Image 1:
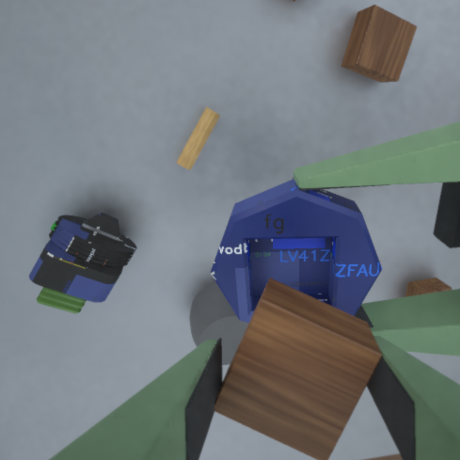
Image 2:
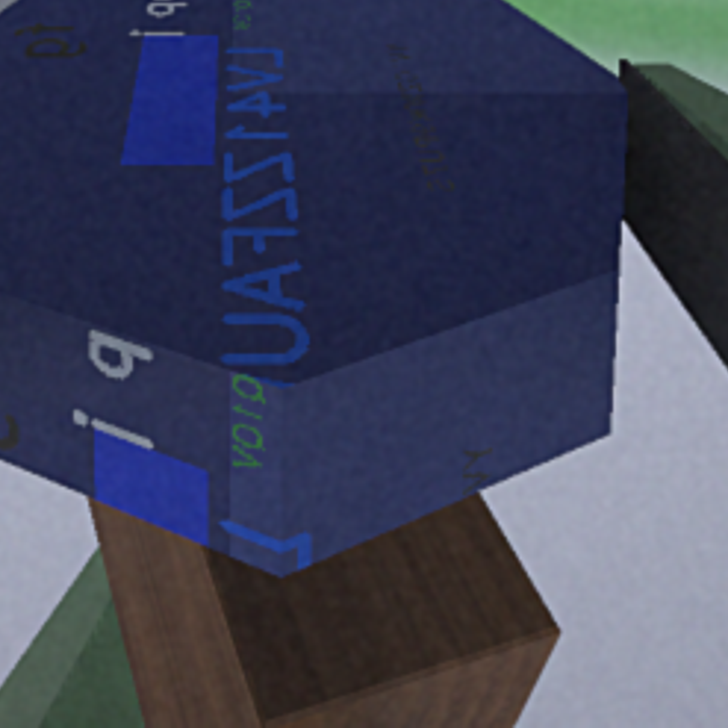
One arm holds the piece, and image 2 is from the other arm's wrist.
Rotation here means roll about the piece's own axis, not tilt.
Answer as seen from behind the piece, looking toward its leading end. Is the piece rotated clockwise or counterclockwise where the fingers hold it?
clockwise
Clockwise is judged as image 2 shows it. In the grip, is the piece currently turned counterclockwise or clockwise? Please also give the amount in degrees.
counterclockwise, 25.4°
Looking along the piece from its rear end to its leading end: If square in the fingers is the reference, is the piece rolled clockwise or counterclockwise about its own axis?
clockwise
